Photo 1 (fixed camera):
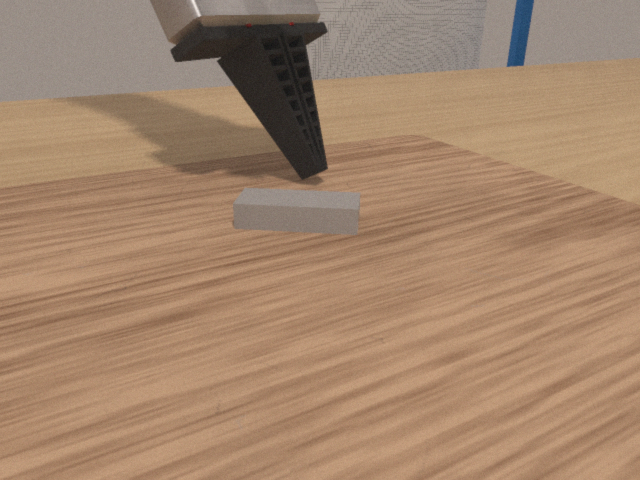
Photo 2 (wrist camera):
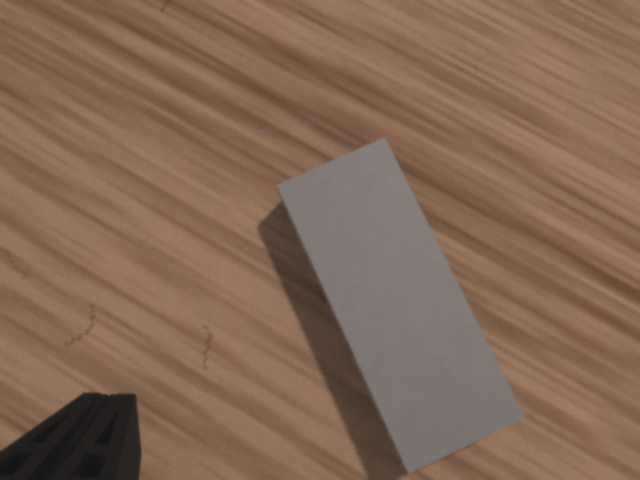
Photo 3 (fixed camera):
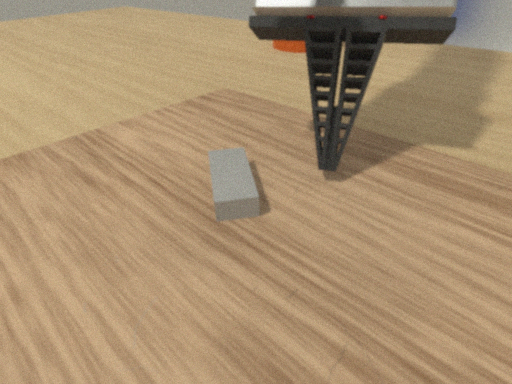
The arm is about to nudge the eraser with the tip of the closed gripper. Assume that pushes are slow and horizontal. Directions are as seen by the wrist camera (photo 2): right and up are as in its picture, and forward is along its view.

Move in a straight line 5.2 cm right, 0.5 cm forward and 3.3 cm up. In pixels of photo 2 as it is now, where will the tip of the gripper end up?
(415, 229)

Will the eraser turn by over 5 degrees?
Yes.
